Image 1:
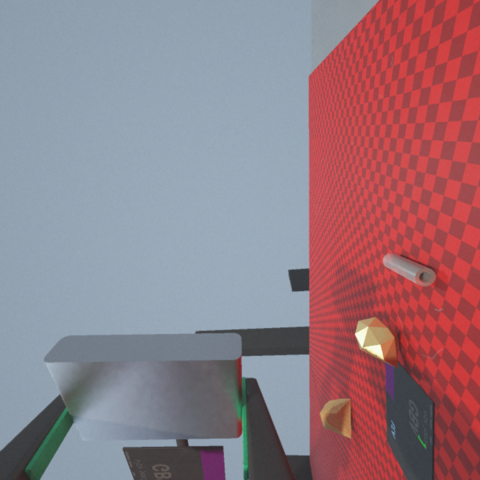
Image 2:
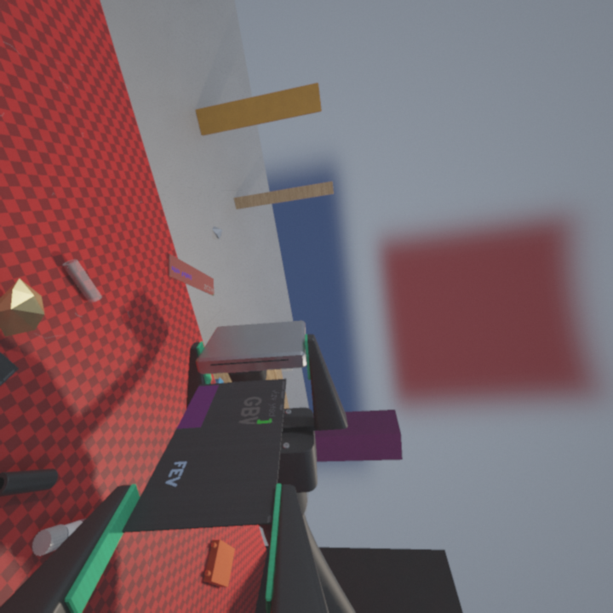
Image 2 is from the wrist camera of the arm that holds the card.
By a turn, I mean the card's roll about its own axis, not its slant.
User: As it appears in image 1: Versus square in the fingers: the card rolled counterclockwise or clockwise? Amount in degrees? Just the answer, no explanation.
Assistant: Clockwise, 4.5 degrees
